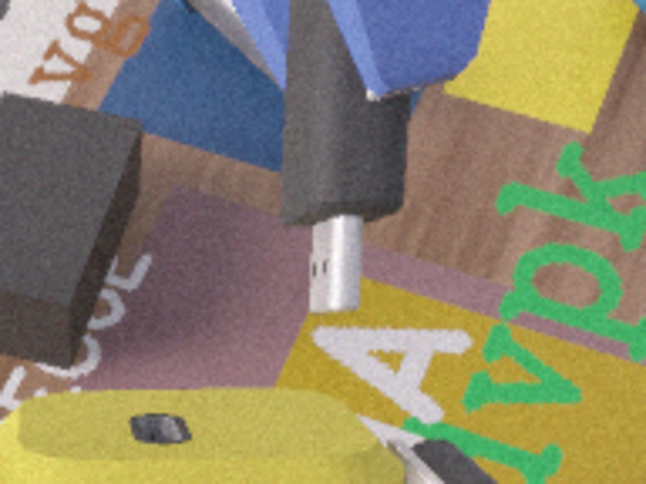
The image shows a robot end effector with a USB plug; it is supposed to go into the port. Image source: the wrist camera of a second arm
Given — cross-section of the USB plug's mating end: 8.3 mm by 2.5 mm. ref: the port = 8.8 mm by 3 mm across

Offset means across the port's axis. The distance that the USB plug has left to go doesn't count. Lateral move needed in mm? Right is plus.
-13 mm

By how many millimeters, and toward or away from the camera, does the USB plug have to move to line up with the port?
3 mm toward the camera.

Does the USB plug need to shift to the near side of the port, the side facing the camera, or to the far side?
near

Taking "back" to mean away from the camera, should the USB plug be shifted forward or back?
forward

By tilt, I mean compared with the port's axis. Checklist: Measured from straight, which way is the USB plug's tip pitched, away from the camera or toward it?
The tip is pitched 10° toward the camera.

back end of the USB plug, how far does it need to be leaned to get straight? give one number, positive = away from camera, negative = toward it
-10°
